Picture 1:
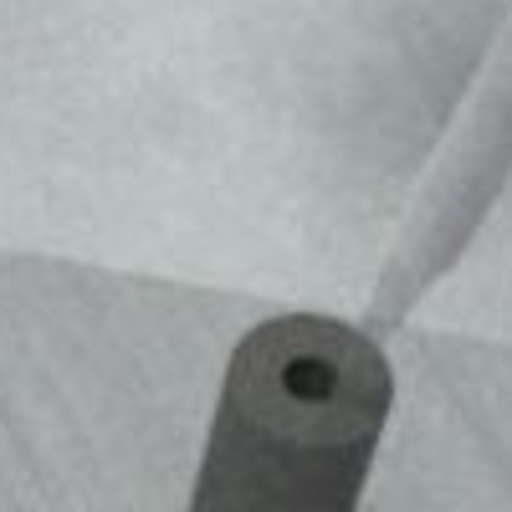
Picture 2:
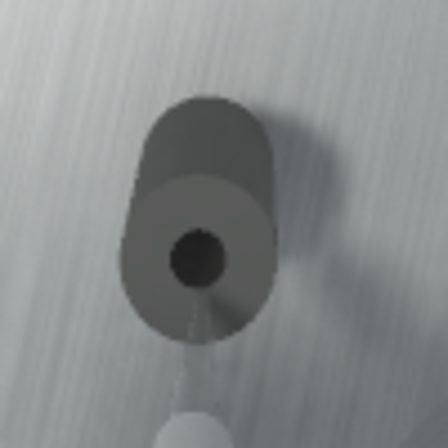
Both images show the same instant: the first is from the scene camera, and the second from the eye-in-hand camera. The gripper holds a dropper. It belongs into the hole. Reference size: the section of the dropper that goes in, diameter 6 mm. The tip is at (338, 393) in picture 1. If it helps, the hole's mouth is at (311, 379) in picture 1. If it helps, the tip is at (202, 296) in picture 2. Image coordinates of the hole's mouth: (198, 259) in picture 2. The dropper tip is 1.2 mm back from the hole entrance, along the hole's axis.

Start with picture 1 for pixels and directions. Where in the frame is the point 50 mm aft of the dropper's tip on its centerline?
(486, 138)

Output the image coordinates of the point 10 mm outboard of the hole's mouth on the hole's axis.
(328, 322)

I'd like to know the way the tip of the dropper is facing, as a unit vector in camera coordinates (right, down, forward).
[-0.12, 0.38, 0.92]

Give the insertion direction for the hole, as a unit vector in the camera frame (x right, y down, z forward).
[-0.03, 0.49, 0.87]

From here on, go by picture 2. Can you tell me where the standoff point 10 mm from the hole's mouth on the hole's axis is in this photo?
(195, 288)

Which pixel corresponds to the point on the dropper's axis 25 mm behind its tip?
(195, 418)

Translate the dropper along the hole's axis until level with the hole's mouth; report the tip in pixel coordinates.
(202, 293)

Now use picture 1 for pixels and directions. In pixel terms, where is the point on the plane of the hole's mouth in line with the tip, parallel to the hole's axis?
(336, 399)

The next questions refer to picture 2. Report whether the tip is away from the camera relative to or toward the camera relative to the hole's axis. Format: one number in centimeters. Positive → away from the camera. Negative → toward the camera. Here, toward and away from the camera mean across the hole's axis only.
0.4

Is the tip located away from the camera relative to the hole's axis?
yes

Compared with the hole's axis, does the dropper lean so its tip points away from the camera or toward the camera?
toward

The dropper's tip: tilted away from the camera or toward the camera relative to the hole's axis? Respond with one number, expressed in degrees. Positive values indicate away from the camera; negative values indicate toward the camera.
-8.8
